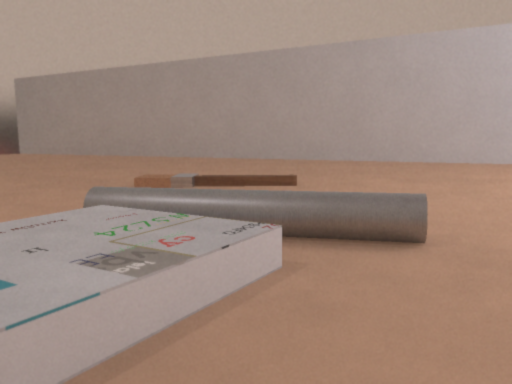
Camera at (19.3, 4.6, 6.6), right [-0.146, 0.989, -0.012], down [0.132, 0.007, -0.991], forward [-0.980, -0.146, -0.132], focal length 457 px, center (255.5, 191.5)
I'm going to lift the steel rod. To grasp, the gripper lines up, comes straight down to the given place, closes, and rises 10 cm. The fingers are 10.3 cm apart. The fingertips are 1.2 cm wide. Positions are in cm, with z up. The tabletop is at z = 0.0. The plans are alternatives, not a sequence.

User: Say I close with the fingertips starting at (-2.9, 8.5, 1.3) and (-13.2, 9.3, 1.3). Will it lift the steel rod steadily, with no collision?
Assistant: No

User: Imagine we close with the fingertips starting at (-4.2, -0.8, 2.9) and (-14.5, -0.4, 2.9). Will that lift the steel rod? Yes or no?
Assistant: No
